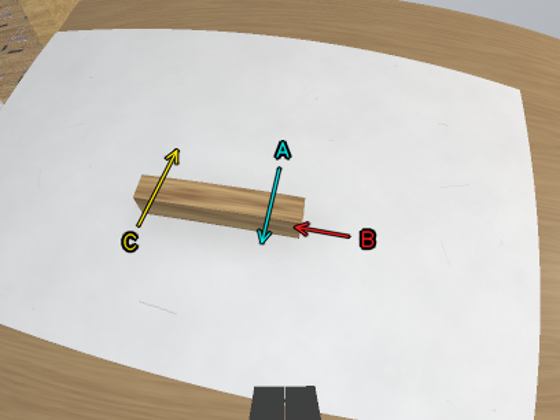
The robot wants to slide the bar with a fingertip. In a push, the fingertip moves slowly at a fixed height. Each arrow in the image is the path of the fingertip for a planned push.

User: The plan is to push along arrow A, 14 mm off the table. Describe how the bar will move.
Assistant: It slides, and turns clockwise by about 35° (seen from above).
